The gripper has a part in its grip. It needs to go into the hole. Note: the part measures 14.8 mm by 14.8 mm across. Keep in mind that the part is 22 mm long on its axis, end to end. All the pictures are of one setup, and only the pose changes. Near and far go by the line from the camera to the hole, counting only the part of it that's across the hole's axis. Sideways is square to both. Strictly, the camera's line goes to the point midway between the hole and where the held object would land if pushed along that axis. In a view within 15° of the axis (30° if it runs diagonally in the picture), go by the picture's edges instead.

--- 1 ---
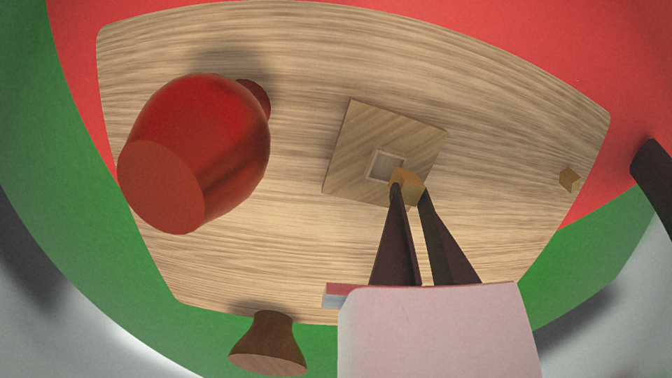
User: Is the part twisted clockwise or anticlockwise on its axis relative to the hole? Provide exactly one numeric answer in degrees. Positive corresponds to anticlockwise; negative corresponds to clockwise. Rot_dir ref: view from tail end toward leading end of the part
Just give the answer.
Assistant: -1.1

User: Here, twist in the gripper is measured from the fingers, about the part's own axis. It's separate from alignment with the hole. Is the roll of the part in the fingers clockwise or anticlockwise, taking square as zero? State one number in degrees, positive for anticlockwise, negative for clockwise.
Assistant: -8.1

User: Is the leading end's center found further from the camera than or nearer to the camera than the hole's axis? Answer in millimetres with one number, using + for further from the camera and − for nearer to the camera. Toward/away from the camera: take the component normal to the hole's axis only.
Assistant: 9.7

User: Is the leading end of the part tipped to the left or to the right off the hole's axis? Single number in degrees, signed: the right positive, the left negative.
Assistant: -3.3
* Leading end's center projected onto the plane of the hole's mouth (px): x=400, y=176
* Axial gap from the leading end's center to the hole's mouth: 3.2 mm

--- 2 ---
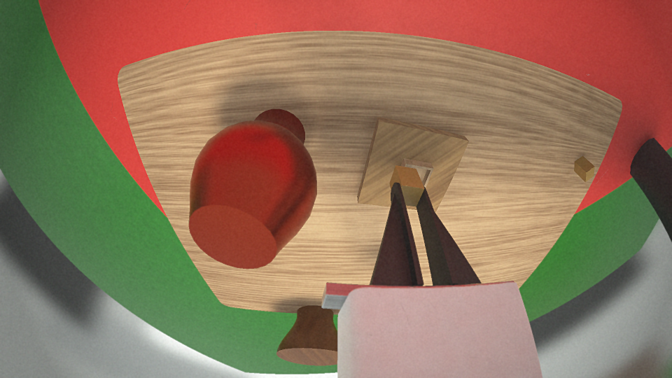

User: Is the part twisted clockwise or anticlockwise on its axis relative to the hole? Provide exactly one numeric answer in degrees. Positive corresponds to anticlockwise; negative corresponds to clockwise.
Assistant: 0.0

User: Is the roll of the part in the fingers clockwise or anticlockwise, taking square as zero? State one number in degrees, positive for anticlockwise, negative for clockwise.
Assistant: 0.0

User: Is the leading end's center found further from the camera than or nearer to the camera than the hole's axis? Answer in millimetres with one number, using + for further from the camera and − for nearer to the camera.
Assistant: -15.2

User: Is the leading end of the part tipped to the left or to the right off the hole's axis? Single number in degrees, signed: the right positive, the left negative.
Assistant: 1.0
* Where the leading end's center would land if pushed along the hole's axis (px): x=399, y=167
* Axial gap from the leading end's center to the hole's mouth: 11.1 mm

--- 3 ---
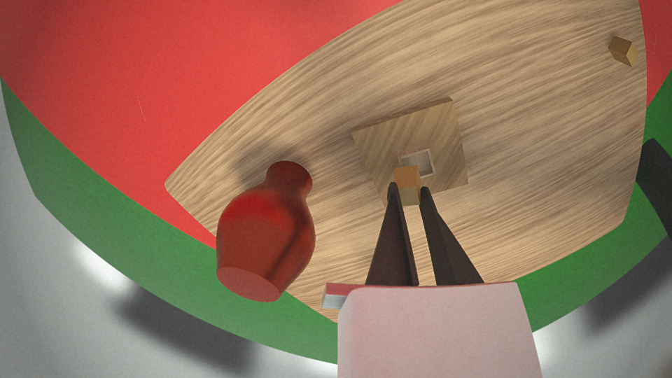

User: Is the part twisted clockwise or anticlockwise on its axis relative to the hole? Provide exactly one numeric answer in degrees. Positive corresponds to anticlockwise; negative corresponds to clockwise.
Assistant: -2.8

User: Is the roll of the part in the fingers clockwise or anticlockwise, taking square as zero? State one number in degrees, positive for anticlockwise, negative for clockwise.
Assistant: 32.3

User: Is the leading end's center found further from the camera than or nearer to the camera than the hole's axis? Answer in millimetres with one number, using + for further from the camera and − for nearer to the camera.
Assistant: 0.2

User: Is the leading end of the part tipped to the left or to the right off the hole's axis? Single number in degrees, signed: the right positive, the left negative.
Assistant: 10.9
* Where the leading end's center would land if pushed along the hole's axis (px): x=407, y=168
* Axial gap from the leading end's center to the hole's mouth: 7.7 mm

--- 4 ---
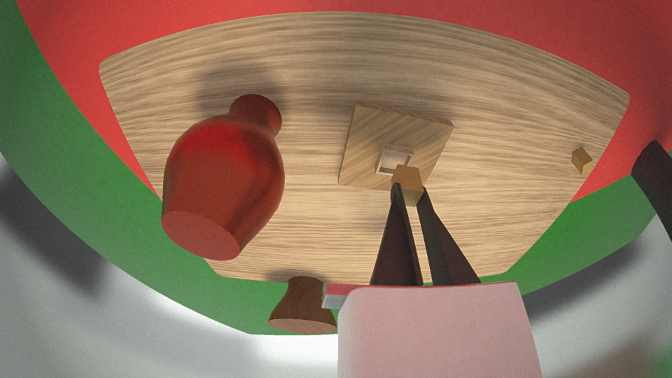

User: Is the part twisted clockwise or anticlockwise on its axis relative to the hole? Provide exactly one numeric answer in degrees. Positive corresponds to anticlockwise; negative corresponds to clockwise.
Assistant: 0.0

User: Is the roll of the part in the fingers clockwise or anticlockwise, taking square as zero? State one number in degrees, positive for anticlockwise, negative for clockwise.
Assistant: 0.0

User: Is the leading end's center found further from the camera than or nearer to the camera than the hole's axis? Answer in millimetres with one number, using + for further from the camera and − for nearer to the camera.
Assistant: -1.9

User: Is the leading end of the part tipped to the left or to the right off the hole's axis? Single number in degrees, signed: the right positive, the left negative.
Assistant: 2.5
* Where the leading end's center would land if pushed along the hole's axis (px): x=400, y=160
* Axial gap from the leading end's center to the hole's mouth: 14.3 mm

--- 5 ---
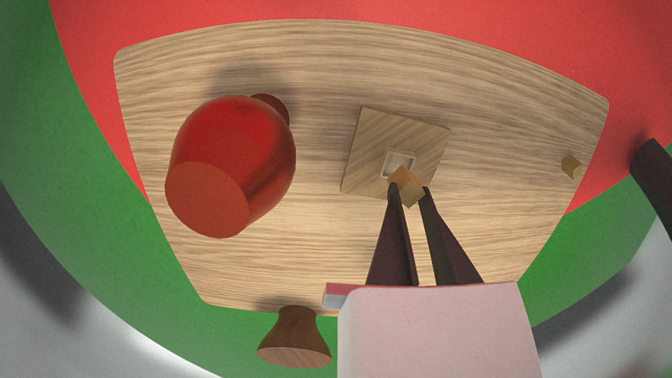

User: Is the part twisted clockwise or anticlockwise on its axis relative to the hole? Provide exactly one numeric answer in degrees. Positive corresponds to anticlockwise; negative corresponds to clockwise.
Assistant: -28.9

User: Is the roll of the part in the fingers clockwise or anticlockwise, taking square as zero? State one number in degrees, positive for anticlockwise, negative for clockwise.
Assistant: -31.6

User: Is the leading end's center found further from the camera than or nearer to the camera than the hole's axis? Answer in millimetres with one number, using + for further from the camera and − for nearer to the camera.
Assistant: -2.3

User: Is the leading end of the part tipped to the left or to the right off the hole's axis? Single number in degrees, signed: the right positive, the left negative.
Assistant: -2.0
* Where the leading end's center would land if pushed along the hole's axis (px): x=396, y=165
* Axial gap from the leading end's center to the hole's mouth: 17.5 mm

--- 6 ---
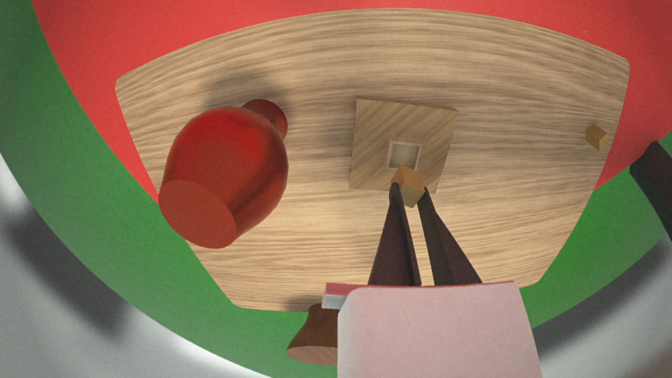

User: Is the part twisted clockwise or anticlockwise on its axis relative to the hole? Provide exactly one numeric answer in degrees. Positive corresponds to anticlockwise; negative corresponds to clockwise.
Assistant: -18.2

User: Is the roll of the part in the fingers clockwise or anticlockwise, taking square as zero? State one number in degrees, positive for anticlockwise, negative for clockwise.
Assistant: -11.8

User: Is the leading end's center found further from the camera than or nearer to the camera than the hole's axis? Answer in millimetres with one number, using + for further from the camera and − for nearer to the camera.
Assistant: 7.9

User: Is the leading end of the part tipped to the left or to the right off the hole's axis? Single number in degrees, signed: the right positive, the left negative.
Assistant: 4.2
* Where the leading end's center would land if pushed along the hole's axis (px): x=402, y=167
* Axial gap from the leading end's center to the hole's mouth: 11.4 mm

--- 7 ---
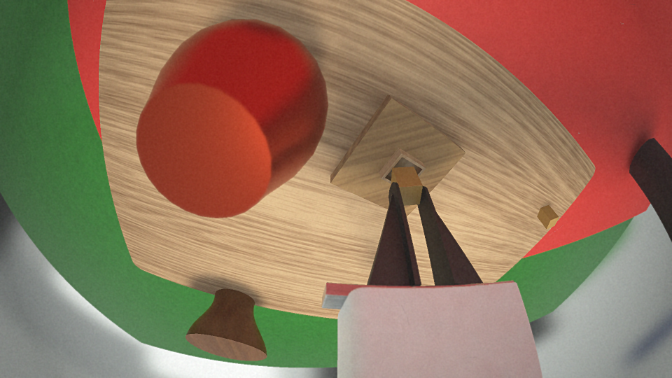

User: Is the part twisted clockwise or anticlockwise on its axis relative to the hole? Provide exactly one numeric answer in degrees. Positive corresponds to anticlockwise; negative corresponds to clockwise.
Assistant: 35.3

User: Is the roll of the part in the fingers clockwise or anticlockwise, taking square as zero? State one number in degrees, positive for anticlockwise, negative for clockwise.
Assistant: 13.4

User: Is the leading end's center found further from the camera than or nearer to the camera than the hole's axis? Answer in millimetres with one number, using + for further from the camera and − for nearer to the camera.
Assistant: 1.2

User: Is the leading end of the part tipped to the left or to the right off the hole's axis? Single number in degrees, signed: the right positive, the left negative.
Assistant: 1.5
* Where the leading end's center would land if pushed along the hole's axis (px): x=401, y=175
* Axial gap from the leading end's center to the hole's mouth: 0.6 mm
